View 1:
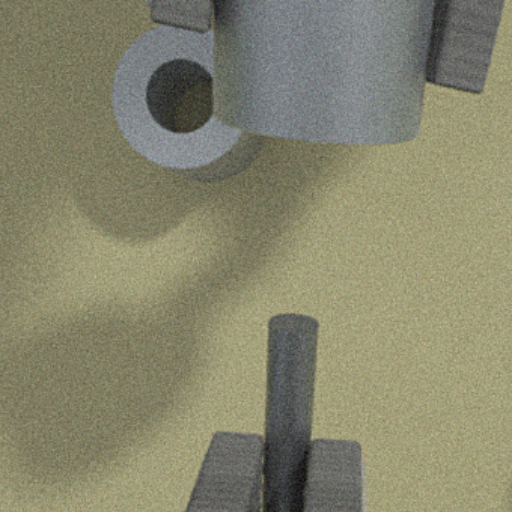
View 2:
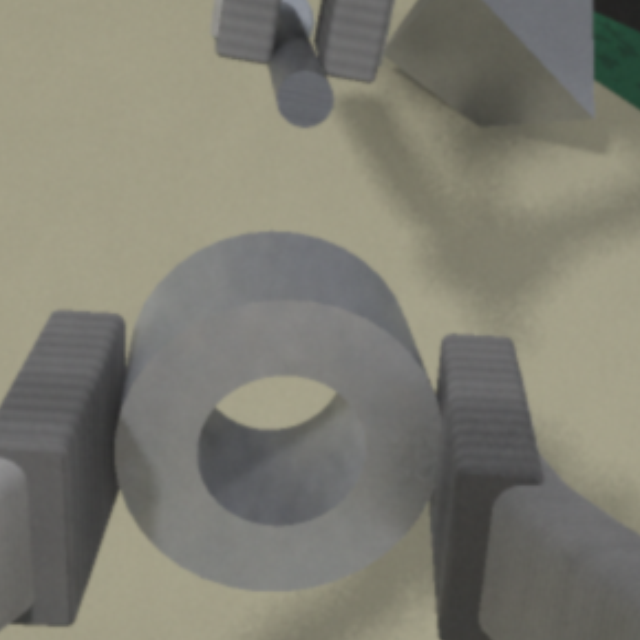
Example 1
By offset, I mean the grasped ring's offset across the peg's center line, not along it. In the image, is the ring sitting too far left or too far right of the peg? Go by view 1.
Right
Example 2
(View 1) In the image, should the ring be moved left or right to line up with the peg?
Left
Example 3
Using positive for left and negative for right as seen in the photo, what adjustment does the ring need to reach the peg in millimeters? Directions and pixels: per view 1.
+1.8 mm
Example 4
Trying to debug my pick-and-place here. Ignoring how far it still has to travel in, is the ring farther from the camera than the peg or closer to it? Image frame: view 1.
Farther
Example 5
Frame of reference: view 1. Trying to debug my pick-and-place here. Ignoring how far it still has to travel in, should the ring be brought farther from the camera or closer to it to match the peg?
Closer
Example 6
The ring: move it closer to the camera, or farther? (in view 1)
Closer
